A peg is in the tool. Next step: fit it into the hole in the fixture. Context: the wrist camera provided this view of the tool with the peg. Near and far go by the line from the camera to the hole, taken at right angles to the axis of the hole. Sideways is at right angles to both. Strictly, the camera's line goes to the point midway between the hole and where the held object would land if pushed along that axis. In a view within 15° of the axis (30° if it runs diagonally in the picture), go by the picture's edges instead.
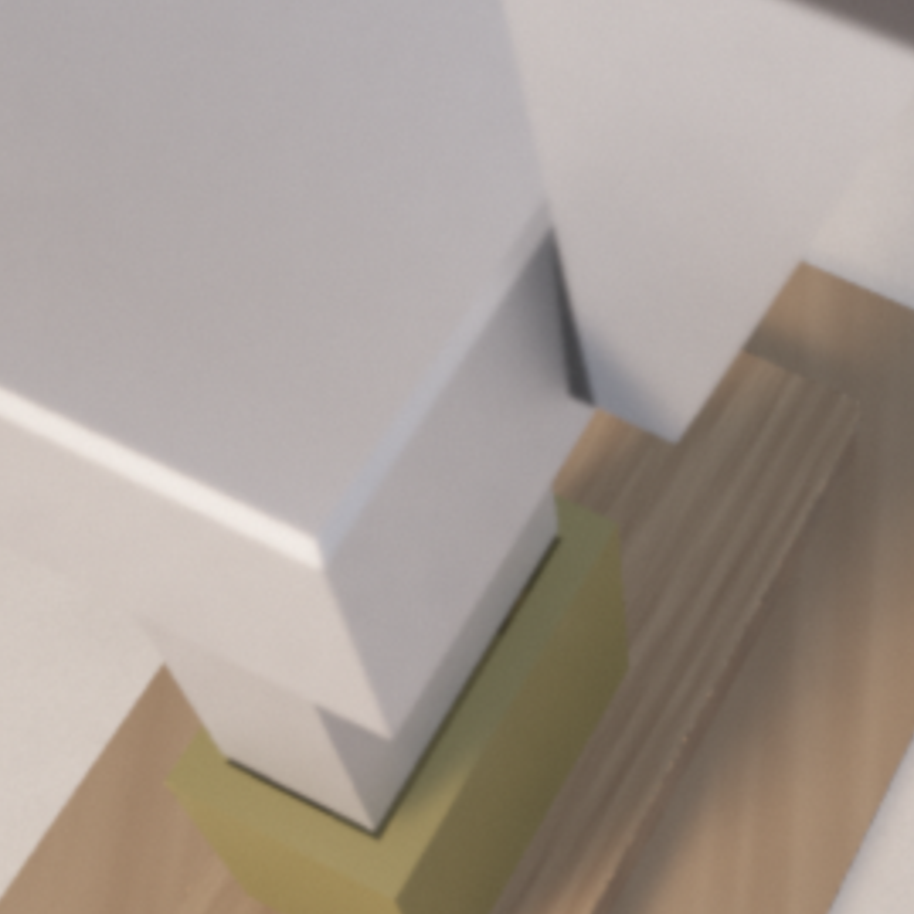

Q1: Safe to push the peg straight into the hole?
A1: Yes. It's lined up and straight, so push it straight in.
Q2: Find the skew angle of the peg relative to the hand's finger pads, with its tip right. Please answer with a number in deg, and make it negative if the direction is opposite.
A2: 0
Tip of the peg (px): [395, 637]
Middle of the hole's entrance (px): [399, 647]
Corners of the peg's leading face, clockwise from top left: [415, 461], [558, 528], [374, 830], [223, 753]
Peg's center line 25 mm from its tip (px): [360, 538]
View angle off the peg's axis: 24°
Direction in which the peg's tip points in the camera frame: [-0.04, 0.47, 0.88]
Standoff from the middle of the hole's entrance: 3 mm
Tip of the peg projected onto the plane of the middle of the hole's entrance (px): [399, 647]
